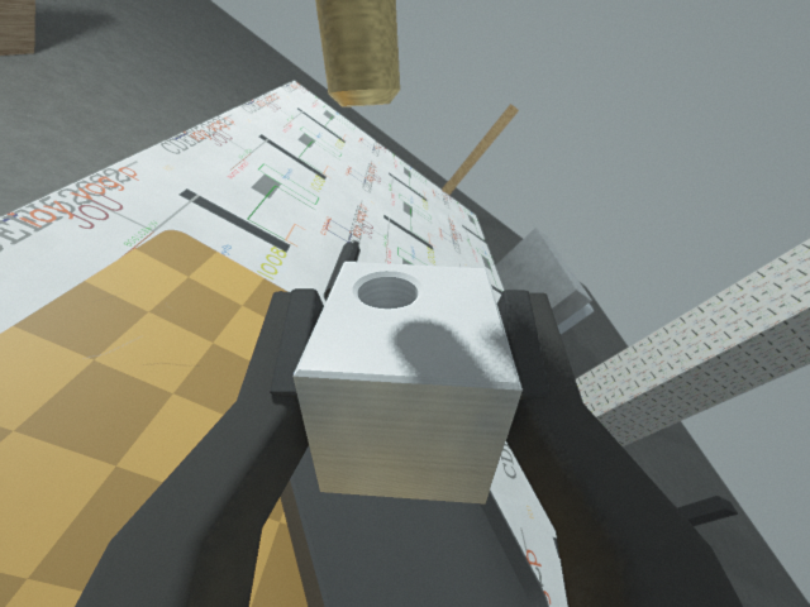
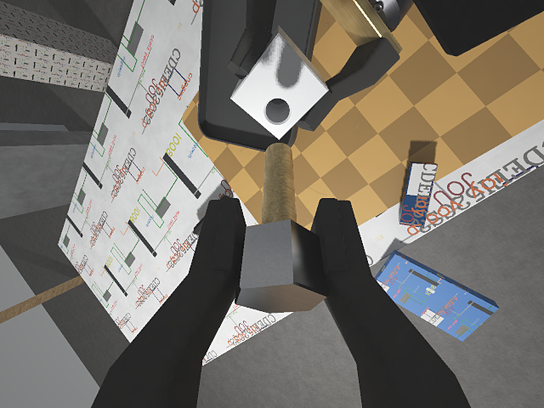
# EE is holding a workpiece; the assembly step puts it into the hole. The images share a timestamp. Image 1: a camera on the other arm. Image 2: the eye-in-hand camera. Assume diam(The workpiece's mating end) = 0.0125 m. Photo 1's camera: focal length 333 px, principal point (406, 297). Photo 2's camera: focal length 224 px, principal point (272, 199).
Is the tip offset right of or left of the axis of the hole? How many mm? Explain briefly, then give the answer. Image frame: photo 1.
Tip at (365, 105), hole at (388, 288)
Gap along the axis ≈ 36.0 mm
Pushed straight in, it lands at (372, 280)
Its miss has a component of 15.4 px left
Scale that way ≈ 4.3 px/mm
Offset = 15.4 / 4.3 = 3.6 mm
Answer: left, 3.6 mm
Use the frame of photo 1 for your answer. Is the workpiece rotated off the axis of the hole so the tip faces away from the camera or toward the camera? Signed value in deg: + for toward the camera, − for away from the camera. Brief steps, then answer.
If it were straight, the workpiece would be seen about 86° from end-on
It's seen about 91° from end-on
Its back end leans 91 - 86 = 5° away from the camera, so its tip points toward the camera
Answer: 5
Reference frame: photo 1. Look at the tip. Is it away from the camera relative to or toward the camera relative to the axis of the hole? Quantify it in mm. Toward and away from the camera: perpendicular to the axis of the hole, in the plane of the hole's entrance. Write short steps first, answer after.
Photo 1: tip at (365, 105), hole at (388, 288)
Photo 2: tip at (278, 151), hole at (277, 111)
Let g be the gap along the axis, d the offset away from photo 1's camera, and s the offset to the right in photo 1
s ≈ -3.6 mm
In photo 1 it looks 32.4 mm out along the axis: 0.84 g + 0.54 d + 0.01 s = 32.4
In photo 2 it looks 0.9 mm across the axis (right is positive): -0.56 d - 0.83 s = 0.9
Solving: g = 36.2 mm, d = 3.7 mm
Answer: away, 3.7 mm
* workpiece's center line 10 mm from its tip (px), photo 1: (359, 34)
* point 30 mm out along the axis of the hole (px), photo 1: (387, 146)
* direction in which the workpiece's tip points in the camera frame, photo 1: [0.05, 0.87, 0.48]
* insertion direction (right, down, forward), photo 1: [-0.02, 0.83, 0.56]
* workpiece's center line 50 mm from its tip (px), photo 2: (279, 245)
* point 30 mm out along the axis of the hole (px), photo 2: (277, 135)
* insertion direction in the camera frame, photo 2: [0.02, -0.67, 0.74]
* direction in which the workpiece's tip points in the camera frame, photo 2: [0.02, -0.75, 0.66]
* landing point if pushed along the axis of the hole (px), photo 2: (278, 120)
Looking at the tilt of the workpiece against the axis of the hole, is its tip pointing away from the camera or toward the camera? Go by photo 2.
toward
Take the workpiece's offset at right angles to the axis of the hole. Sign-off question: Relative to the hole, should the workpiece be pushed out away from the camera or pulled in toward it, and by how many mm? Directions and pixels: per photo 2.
In toward the camera, 5.1 mm
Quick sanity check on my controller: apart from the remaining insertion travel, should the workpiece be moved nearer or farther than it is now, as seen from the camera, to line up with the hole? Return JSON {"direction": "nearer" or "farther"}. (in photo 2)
{"direction": "nearer"}
